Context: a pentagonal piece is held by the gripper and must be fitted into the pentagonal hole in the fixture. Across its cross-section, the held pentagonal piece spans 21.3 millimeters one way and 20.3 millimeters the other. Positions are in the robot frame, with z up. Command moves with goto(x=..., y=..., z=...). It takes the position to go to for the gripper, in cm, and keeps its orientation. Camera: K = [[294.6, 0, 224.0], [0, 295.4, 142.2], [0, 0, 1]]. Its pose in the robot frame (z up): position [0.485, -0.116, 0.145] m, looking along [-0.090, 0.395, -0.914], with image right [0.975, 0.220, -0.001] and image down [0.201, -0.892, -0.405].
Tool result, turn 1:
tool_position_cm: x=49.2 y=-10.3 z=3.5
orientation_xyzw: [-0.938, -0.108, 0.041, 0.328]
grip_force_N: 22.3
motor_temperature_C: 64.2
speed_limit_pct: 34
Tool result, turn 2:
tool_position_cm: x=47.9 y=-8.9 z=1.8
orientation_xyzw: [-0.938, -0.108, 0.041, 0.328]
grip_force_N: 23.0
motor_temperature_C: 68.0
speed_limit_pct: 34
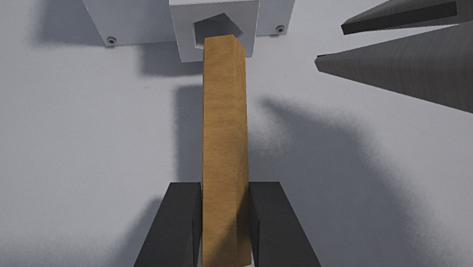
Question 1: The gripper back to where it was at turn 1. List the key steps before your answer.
Now at x=47.9 y=-8.9 z=1.8
Move by x=1.3 y=-1.4 z=1.7
x: 47.9 + 1.3 = 49.2
y: -8.9 - 1.4 = -10.3
z: 1.8 + 1.7 = 3.5
Final answer: goto(x=49.2, y=-10.3, z=3.5)
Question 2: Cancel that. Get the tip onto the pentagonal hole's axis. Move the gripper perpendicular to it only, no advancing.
goto(x=47.7, y=-9.0, z=1.8)
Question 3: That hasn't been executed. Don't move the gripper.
goto(x=47.9, y=-8.9, z=1.8)
